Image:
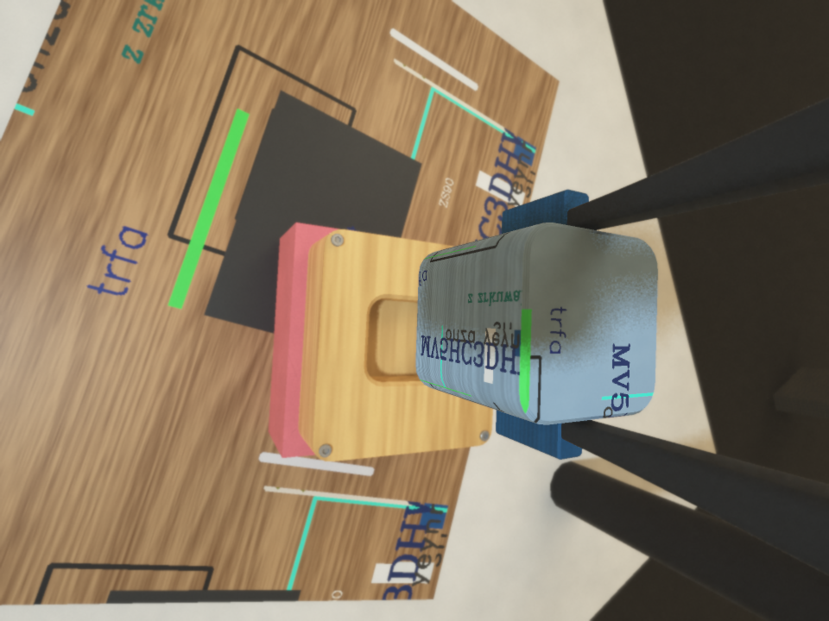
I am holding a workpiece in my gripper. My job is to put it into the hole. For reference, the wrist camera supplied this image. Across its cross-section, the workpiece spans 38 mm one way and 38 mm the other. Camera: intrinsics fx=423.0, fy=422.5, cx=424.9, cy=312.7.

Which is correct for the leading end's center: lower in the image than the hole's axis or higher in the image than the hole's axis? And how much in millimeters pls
Higher, 9.6 mm

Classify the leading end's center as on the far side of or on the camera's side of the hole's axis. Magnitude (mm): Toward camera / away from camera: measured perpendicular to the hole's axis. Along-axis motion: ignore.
Camera's side, 21.1 mm
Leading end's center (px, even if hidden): (474, 320)
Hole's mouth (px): (408, 340)
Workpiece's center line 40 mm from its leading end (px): (582, 324)
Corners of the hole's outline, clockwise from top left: (371, 296), (445, 302), (441, 381), (367, 382)
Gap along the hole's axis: 87.6 mm
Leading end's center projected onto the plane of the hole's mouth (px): (370, 317)
